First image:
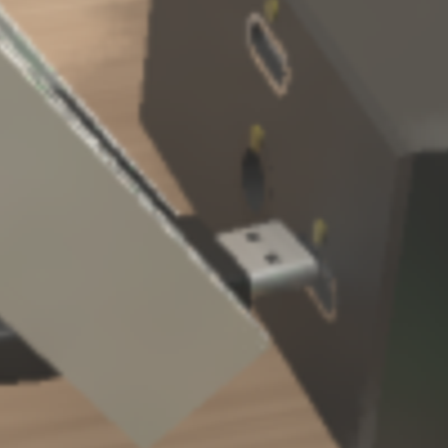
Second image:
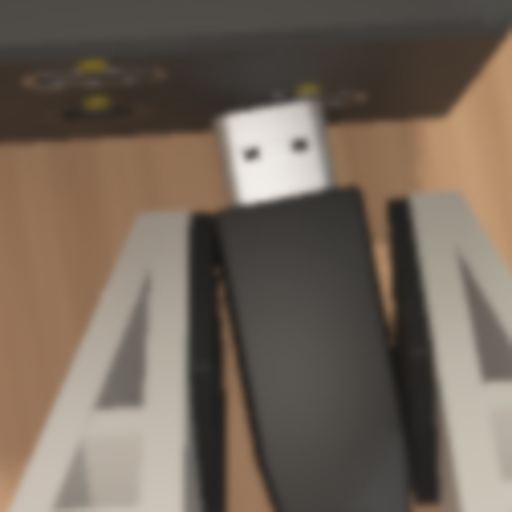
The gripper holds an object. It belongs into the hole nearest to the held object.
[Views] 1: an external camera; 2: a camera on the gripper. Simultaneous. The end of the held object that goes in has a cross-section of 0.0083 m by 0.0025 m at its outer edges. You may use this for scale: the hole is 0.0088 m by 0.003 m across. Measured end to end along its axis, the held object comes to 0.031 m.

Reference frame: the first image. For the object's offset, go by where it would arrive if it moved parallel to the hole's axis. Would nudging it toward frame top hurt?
Yes

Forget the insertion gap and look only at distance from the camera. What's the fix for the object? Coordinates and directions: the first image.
Move it toward the camera.

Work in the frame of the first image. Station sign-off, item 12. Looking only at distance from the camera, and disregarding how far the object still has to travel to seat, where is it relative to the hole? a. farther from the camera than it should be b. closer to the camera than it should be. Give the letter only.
a

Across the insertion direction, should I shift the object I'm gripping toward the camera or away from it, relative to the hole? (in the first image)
I should shift it toward the camera.

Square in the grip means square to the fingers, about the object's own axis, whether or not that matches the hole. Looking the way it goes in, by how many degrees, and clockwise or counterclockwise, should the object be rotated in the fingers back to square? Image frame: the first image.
It should be rotated 4° counterclockwise back to square.

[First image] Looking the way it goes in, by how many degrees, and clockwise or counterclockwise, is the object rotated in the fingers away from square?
It's rotated 4° clockwise away from square.

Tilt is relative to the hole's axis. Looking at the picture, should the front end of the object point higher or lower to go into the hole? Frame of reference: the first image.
lower

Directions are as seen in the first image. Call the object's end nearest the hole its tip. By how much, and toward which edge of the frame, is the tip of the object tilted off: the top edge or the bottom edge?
8° toward the top edge

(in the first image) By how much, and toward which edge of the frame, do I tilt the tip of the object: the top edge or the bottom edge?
8° toward the bottom edge
